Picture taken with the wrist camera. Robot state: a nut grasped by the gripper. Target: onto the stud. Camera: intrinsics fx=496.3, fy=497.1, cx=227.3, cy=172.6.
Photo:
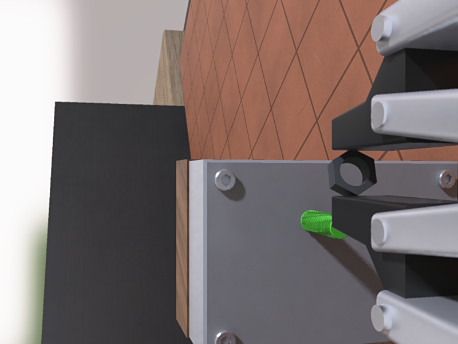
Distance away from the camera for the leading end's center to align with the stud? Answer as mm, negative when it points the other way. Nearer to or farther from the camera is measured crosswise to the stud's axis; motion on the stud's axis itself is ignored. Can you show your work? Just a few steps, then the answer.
Leading end at (348, 177), stud at (341, 227)
Gap along the axis ≈ 4.4 mm
Pushed straight on, it lands at (339, 176)
Its miss has a component of 7.2 px closer to the camera
Scale that way ≈ 3.71 px/mm
Offset = 7.2 / 3.71 = 1.9 mm
Final answer: 1.9

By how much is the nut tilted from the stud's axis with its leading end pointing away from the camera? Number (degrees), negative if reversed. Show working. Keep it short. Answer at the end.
Leading end at (348, 177)
10 mm back along its center line: (361, 165)
If it were straight, that would be at (370, 177)
The difference has a component of 8.9 px closer to the camera
At about 4.13 px/mm, that's 8.9 / 4.13 = 2.2 mm
Its tail end leans asin(2.2 / 10) = 13° that way, so its leading end points farther from the camera
Final answer: 13

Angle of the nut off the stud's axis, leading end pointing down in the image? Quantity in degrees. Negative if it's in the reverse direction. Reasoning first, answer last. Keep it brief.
Leading end at (348, 177)
10 mm back along its center line: (361, 165)
If it were straight, that would be at (370, 177)
The difference has a component of 11.1 px up in the image
At about 4.61 px/mm, that's 11.1 / 4.61 = 2.4 mm
Its tail end leans asin(2.4 / 10) = 14° that way, so its leading end points down in the image
Final answer: 14

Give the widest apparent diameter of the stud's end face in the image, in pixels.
24

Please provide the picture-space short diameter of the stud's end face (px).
21

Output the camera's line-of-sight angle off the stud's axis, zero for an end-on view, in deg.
28

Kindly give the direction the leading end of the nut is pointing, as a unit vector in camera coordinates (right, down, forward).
[-0.07, 0.26, 0.96]

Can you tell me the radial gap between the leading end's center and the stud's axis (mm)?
12.4
